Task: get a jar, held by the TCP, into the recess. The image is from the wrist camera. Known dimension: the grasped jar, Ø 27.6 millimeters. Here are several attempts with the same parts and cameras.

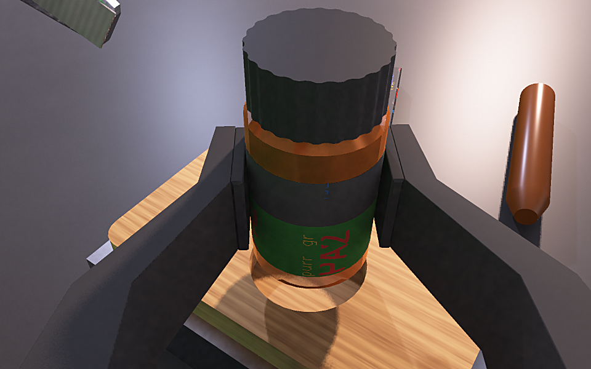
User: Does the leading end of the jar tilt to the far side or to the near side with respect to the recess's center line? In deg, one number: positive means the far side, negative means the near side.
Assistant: 0
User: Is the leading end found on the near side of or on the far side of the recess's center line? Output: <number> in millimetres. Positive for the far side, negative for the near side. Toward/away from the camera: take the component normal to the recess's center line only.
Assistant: -0.4
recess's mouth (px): (308, 261)

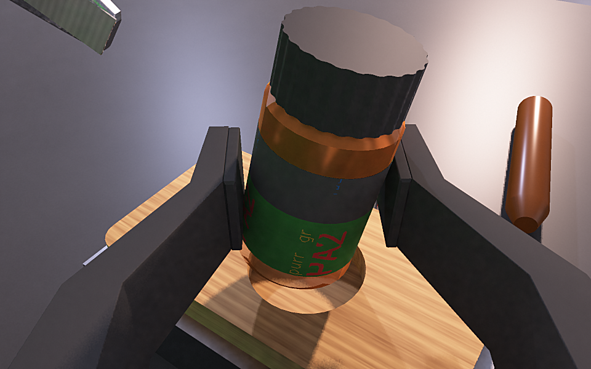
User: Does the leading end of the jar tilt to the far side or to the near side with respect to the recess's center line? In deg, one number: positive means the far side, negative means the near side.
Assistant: -1
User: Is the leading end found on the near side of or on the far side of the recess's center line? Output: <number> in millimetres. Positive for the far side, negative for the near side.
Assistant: -0.8
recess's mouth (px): (306, 264)

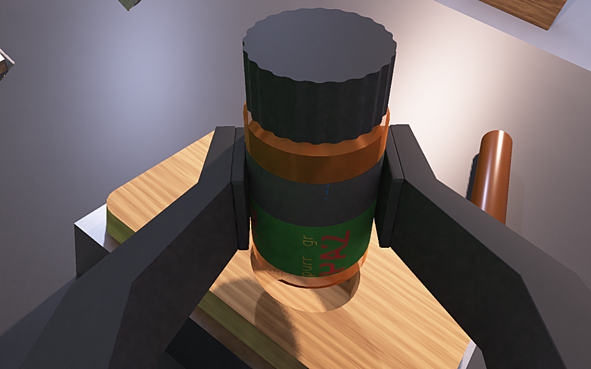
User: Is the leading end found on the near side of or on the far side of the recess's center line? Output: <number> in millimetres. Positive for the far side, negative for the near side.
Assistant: -3.0
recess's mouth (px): (306, 262)

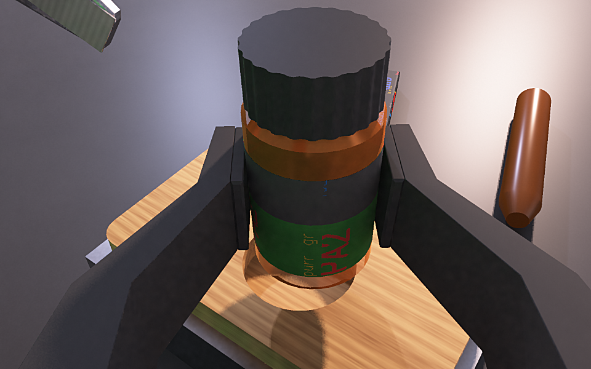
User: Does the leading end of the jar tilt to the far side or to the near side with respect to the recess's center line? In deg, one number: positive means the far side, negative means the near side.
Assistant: -1
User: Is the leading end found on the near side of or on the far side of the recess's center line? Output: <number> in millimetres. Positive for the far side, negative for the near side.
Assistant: -2.9
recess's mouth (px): (299, 261)

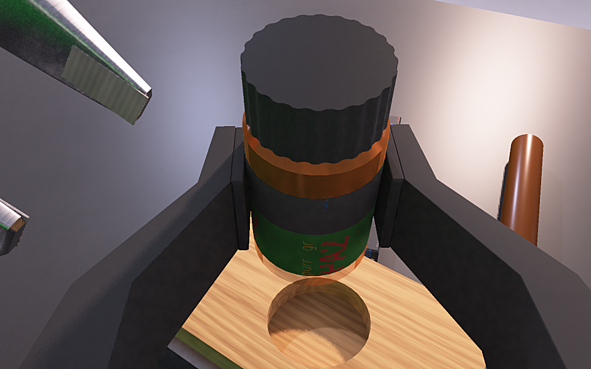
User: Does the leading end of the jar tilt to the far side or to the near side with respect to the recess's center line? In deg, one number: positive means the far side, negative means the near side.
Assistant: 8
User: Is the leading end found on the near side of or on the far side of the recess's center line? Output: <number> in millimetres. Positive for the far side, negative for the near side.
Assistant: 2.1
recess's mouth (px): (318, 319)
